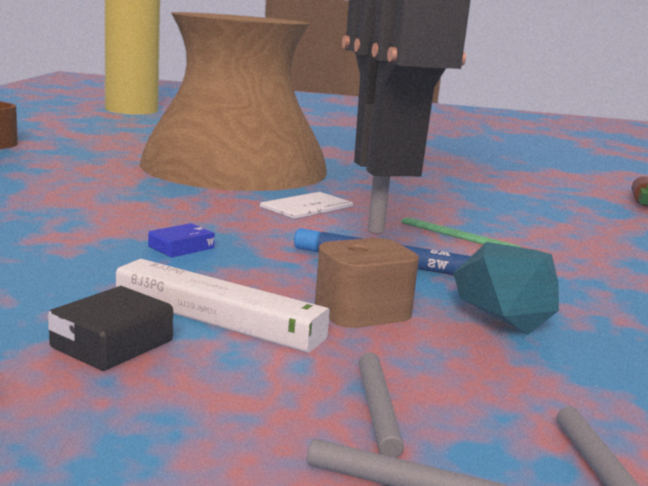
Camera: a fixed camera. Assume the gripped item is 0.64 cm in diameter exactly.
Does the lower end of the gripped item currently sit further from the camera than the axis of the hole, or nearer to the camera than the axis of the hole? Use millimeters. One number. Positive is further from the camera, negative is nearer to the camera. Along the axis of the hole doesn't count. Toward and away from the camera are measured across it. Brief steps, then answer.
Tip at (375, 231), hole at (358, 248)
Gap along the axis ≈ 1.2 mm
Pushed straight in, it lands at (375, 234)
Its miss has a component of 15.1 px further from the camera
Scale that way ≈ 0.83 px/mm
Offset = 15.1 / 0.83 = 18.2 mm
Answer: +18.2

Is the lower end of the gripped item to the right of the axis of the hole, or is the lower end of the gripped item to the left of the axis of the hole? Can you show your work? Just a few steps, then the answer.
Tip at (375, 231), hole at (358, 248)
Gap along the axis ≈ 1.2 mm
Pushed straight in, it lands at (375, 234)
Its miss has a component of 16.2 px to the right
Scale that way ≈ 2.74 px/mm
Offset = 16.2 / 2.74 = 5.9 mm
Answer: right

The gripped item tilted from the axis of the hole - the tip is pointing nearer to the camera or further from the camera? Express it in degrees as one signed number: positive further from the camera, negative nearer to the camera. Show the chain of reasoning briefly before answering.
If it were straight, the gripped item would be seen about 73° from end-on
It's seen about 73° from end-on
Its upper end leans 73 - 73 = 0°
Answer: 0

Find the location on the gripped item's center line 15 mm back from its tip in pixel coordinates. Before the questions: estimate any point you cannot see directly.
(379, 193)

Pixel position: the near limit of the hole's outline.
(357, 251)

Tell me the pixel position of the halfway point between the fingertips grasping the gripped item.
(386, 169)

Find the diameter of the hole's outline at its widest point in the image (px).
20

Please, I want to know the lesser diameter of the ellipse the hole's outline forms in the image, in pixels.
6

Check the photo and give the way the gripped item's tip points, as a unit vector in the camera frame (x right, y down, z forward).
[-0.08, 0.95, 0.30]

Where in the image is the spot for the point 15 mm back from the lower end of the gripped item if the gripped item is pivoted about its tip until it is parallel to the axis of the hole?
(379, 193)
